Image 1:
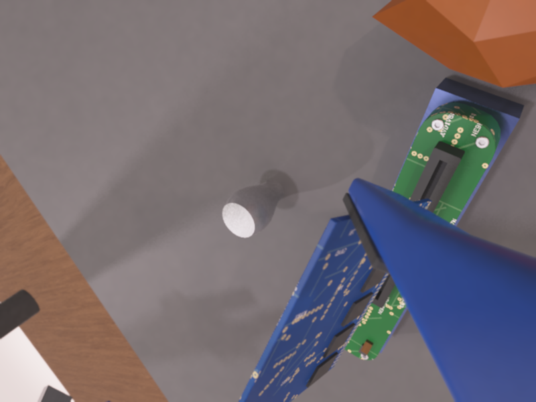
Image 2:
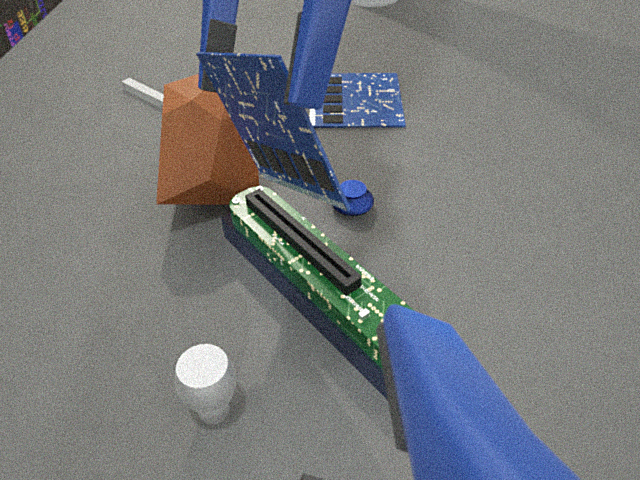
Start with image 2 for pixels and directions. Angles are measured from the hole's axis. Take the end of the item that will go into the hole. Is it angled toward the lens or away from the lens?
Toward the lens
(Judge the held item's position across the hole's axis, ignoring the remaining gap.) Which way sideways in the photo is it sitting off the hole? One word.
right
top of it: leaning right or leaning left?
left
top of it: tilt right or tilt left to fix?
right
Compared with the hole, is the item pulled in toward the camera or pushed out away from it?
Pulled in
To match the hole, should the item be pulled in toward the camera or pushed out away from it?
Pushed out
